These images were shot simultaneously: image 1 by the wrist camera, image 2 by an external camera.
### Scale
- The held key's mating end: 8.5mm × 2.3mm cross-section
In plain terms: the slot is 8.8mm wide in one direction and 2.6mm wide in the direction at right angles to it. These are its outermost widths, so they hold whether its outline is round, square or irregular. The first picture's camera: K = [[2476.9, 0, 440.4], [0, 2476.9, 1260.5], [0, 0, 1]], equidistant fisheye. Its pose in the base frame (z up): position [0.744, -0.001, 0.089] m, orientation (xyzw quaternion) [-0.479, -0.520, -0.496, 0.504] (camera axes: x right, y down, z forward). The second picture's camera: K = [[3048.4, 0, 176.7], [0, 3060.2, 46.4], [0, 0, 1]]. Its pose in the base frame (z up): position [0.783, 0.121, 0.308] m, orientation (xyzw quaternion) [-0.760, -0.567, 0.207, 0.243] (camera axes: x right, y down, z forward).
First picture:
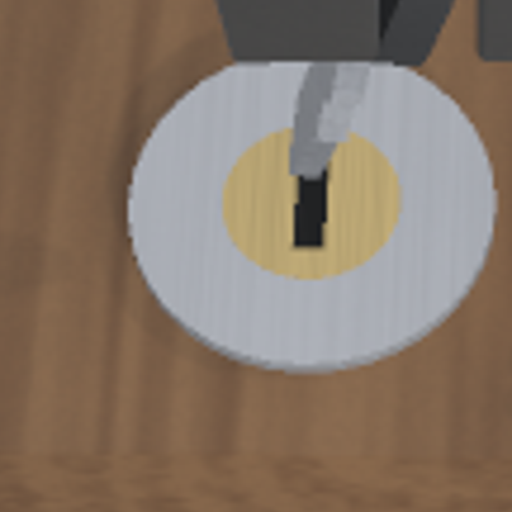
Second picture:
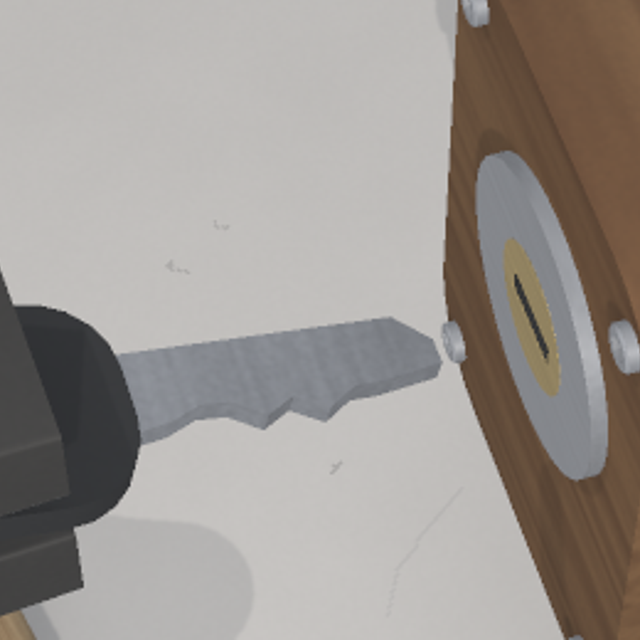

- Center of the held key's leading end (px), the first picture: (304, 162)
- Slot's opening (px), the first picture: (311, 200)
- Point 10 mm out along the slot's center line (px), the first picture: (305, 143)
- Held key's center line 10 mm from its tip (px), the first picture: (328, 102)
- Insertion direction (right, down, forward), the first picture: [0.00, 0.05, 1.00]
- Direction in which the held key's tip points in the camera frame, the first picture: [-0.23, 0.04, 0.97]
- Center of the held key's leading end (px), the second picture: (434, 358)
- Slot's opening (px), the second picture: (531, 317)
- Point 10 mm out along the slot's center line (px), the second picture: (424, 345)
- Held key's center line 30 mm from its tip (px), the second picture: (111, 404)
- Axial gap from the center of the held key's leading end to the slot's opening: 10 mm
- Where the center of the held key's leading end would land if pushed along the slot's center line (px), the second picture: (537, 331)
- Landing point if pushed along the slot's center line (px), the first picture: (310, 216)
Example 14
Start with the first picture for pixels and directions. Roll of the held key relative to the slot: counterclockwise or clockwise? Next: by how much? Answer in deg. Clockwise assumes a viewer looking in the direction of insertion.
Counterclockwise, 2°
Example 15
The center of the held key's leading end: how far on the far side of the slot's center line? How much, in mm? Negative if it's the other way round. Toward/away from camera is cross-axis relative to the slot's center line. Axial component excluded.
-1
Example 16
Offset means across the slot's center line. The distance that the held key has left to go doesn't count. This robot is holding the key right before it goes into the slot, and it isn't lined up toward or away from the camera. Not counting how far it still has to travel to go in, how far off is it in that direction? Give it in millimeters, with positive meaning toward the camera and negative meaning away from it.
+1 mm
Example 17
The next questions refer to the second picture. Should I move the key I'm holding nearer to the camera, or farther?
I should move it farther.
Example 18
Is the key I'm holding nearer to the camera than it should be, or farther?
It's nearer than it should be.
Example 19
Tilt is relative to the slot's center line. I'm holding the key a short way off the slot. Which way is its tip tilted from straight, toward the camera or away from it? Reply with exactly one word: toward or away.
away
